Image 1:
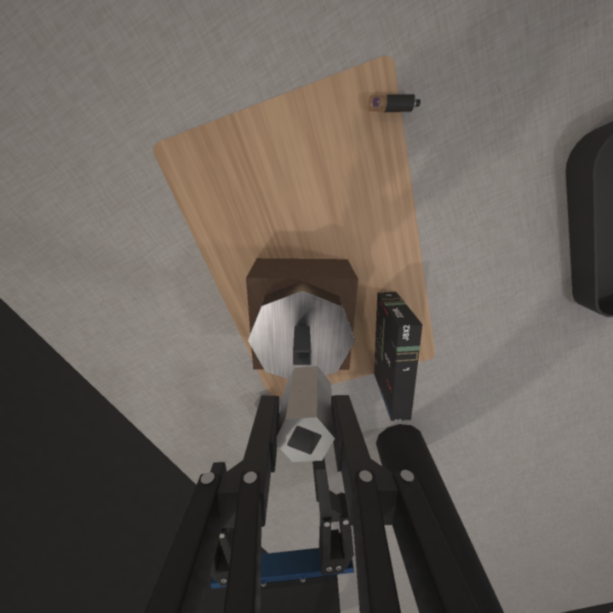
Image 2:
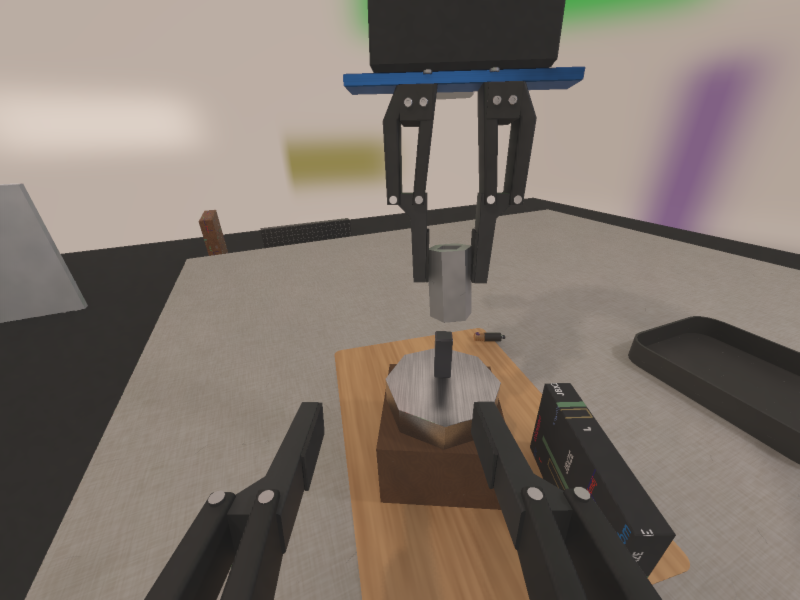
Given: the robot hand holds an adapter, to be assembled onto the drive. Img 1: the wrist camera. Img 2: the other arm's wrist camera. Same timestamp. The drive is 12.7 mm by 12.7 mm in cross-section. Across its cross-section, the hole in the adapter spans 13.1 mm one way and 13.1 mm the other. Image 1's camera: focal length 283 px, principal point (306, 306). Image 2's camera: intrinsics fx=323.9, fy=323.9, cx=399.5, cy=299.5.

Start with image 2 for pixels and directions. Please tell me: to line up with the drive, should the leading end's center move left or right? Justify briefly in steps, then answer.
Leading end at (450, 314), drive at (443, 334)
Gap along the axis ≈ 20.1 mm
Pushed straight on, it lands at (449, 339)
Its miss has a component of 5.9 px right
Scale that way ≈ 1.39 px/mm
Offset = 5.9 / 1.39 = 4.2 mm
Answer: left
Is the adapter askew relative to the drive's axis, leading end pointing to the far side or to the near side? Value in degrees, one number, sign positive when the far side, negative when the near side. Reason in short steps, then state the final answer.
If it were straight, the adapter would be seen about 60° from end-on
It's seen about 67° from end-on
Its rear end leans 67 - 60 = 7° to the far side, so its leading end points to the near side
Answer: -7
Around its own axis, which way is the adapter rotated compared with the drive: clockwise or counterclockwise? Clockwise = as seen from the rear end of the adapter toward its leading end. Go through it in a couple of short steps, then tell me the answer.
Across its leading end, its midline runs from (434, 312) to (468, 316)
Matched to the drive, that would run from (432, 315) to (469, 314)
So it's rolled about 23° clockwise
Answer: clockwise
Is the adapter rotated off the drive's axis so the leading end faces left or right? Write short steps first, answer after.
Leading end at (450, 314)
30 mm back along its center line: (449, 272)
If it were straight, that would be at (453, 274)
The difference has a component of 3.3 px left
At about 1.54 px/mm, that's 3.3 / 1.54 = 2.1 mm
Its rear end leans asin(2.1 / 30) = 4° that way, so its leading end points right
Answer: right
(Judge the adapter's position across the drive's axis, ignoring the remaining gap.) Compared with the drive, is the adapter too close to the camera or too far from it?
Too close
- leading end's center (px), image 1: (308, 384)
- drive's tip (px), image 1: (302, 358)
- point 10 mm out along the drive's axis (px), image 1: (302, 367)
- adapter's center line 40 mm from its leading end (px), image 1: (304, 429)
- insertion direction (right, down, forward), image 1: [-0.01, -0.42, 0.91]
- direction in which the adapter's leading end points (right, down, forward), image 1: [0.05, -0.30, 0.95]
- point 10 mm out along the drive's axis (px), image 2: (444, 323)
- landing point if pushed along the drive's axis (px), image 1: (307, 364)
